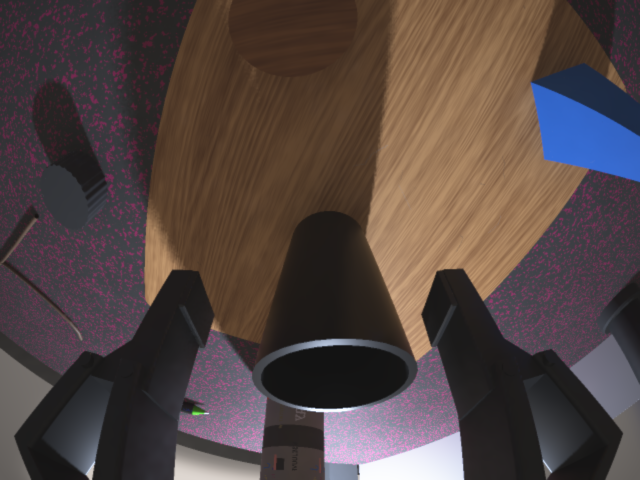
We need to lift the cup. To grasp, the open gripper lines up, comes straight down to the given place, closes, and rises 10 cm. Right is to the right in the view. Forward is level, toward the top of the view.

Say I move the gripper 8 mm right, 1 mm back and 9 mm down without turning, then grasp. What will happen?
It slips out as the fingers close.

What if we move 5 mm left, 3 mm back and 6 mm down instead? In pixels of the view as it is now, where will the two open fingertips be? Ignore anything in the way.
[202, 288] and [409, 288]

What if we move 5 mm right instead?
[220, 294] and [440, 292]

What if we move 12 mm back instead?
[216, 316] and [419, 315]
